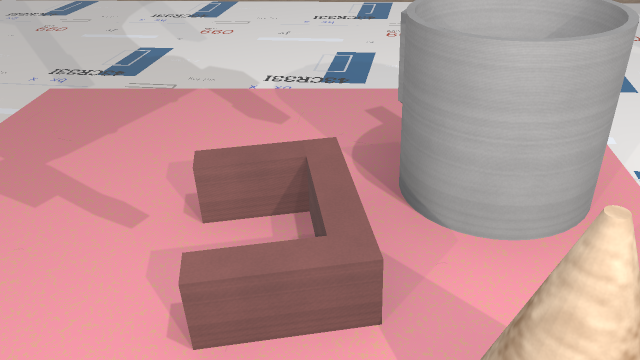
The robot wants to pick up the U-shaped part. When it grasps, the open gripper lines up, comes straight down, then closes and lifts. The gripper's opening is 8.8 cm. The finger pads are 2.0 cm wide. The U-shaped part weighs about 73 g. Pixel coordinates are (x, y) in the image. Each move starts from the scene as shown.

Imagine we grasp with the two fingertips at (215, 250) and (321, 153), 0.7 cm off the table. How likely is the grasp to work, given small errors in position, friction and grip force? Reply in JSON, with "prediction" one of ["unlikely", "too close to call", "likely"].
{"prediction": "likely"}

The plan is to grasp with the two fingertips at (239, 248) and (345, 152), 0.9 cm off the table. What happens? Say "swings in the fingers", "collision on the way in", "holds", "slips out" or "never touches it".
holds

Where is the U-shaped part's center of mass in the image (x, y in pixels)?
(295, 224)

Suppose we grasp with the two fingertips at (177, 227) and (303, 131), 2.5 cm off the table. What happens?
It's held firmly, and lifts cleanly.

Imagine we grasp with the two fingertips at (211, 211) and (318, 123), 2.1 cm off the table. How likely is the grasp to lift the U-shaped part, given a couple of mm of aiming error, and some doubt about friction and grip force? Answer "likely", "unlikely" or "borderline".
likely

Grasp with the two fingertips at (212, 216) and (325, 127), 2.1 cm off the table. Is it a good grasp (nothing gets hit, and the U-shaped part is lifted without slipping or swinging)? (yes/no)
yes

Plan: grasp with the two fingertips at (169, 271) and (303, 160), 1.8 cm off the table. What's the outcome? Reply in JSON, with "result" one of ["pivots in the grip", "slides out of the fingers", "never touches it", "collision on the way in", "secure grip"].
{"result": "collision on the way in"}

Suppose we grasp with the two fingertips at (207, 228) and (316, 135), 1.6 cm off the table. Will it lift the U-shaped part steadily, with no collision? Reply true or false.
true
